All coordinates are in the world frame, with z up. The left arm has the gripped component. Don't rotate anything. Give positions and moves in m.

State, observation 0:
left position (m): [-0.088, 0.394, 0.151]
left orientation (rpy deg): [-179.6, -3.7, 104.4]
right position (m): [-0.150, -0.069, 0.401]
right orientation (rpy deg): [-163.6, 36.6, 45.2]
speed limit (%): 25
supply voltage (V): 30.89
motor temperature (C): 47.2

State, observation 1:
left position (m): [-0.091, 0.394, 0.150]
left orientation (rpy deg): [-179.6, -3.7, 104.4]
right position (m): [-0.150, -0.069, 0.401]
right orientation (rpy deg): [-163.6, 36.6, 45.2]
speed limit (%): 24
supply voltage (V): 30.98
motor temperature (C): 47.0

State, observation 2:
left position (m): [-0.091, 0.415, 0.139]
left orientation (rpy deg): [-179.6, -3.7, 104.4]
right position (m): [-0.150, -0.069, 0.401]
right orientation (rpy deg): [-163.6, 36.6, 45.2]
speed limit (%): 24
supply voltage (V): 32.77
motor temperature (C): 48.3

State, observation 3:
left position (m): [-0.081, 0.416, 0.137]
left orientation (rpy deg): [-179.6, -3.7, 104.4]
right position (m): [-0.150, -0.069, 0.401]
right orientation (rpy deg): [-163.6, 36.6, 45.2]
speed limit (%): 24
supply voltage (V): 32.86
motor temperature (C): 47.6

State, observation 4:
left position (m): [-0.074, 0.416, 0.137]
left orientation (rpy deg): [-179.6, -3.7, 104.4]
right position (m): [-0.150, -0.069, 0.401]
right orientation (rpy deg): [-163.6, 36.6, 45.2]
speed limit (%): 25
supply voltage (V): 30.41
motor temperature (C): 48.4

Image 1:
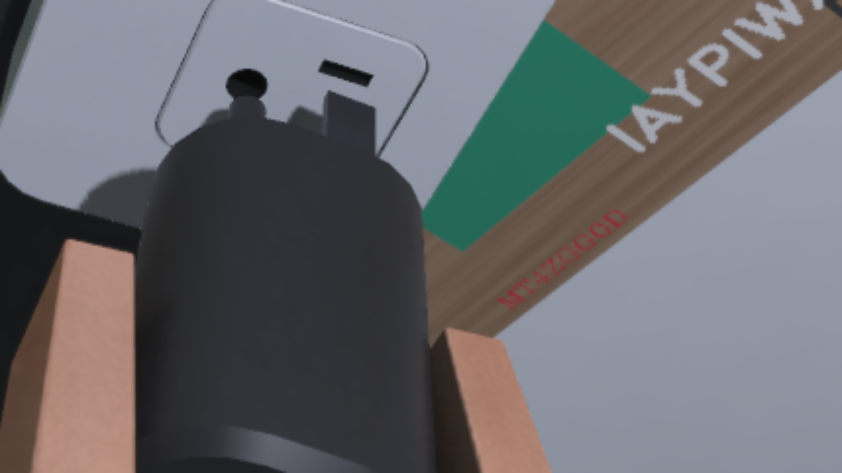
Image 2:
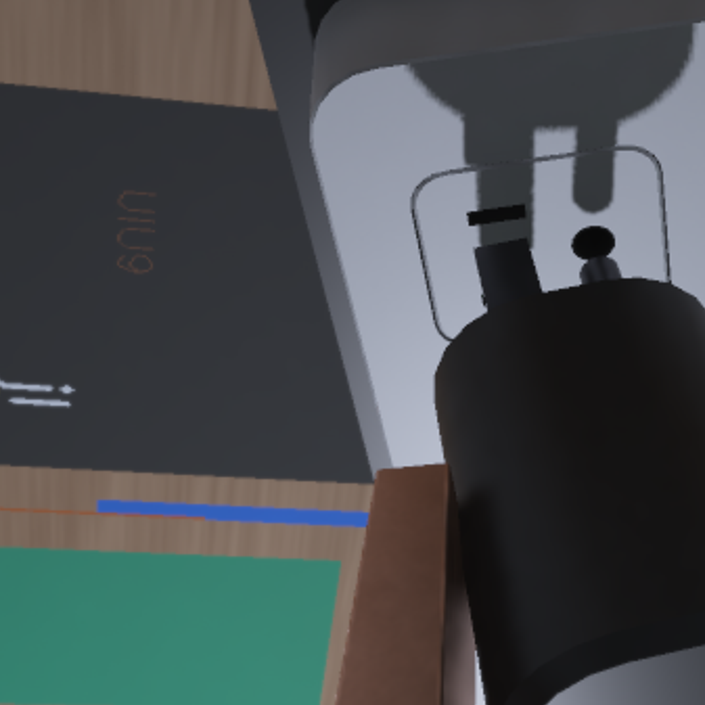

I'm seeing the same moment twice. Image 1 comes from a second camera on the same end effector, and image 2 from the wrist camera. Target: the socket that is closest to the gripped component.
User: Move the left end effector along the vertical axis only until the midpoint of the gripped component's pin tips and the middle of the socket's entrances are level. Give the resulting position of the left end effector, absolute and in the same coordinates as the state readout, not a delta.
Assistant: [-0.074, 0.416, 0.132]

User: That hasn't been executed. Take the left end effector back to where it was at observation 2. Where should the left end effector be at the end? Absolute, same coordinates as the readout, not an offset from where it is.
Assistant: [-0.091, 0.415, 0.139]

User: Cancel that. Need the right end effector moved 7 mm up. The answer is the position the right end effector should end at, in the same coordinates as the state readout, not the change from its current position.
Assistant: [-0.150, -0.069, 0.408]
